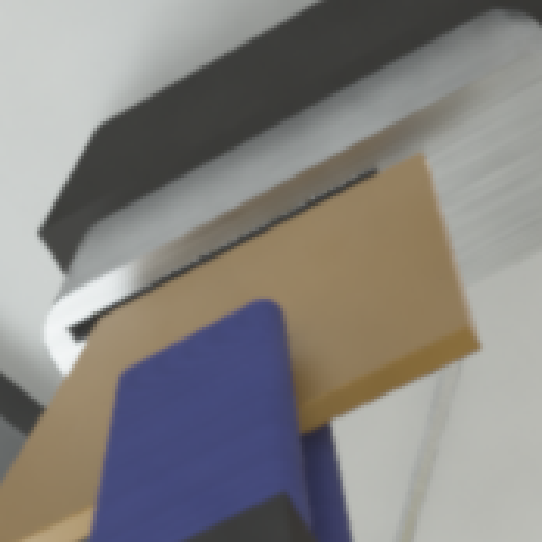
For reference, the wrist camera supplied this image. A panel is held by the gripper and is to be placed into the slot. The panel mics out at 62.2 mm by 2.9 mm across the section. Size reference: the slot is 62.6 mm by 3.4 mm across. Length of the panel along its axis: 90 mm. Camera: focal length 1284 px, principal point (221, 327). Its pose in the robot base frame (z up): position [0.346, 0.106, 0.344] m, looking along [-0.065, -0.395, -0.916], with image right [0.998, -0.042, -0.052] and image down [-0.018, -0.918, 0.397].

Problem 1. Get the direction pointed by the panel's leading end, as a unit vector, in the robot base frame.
[0.04, -0.09, -1.00]
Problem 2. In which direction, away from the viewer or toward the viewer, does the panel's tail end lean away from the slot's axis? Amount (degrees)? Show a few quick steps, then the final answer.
Leading end at (260, 244)
30 mm back along its center line: (246, 296)
If it were straight, that would be at (255, 312)
The difference has a component of 14.8 px toward the viewer
At about 6.26 px/mm, that's 14.8 / 6.26 = 2.4 mm
Its tail end leans asin(2.4 / 30) = 5° that way, so its leading end points away from the viewer
Final answer: 5 deg toward
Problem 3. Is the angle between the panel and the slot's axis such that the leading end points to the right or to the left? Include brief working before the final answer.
Leading end at (260, 244)
30 mm back along its center line: (246, 296)
If it were straight, that would be at (255, 312)
The difference has a component of 10.8 px to the left
At about 6.77 px/mm, that's 10.8 / 6.77 = 1.6 mm
Its tail end leans asin(1.6 / 30) = 3° that way, so its leading end points to the right
Final answer: Right
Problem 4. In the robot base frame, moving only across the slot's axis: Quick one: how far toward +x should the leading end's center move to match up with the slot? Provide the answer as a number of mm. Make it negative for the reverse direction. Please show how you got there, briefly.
Move to the right ≈ -6.5 mm, along [0.99, -0.14, 0.00]
Move away from the viewer ≈ 6.2 mm, along [-0.14, -0.99, 0.00]
x: -6.5 × 0.99 + 6.2 × -0.14 = -7.3 mm
Final answer: -7.3
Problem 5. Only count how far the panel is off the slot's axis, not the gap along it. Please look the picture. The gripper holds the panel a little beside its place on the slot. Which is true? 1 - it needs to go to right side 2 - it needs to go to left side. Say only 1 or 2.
2
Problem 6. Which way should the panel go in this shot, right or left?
It should go left.
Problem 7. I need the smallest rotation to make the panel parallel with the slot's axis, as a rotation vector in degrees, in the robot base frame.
[5, 2, 0]
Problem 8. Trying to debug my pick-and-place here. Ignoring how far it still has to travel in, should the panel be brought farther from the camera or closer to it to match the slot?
Farther
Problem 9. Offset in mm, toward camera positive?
6.2 mm
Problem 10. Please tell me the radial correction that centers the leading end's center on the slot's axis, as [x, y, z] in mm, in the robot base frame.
[-7.3, -5.2, 0.0]
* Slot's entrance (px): (220, 258)
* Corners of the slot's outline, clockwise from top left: (67, 328), (374, 168), (383, 184), (76, 343)
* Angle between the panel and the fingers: 6 deg
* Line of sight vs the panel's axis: 15 deg
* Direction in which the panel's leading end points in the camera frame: [0.10, -0.32, 0.94]
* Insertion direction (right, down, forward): [0.05, -0.40, 0.92]
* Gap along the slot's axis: 7.5 mm
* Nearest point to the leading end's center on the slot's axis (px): (218, 273)
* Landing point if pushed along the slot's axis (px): (261, 229)
